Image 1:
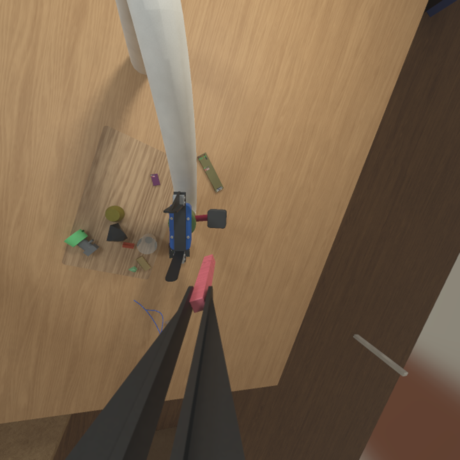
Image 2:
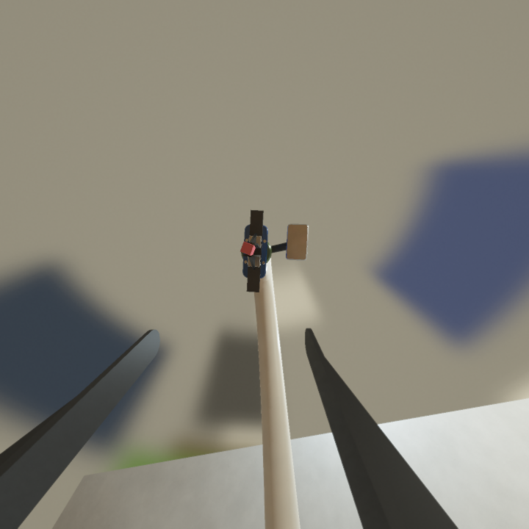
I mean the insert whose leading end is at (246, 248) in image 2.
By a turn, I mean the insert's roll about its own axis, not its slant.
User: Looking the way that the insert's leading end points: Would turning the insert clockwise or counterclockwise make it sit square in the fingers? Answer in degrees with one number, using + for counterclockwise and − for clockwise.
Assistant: -18

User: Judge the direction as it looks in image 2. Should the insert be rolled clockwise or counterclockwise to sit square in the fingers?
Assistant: Counterclockwise
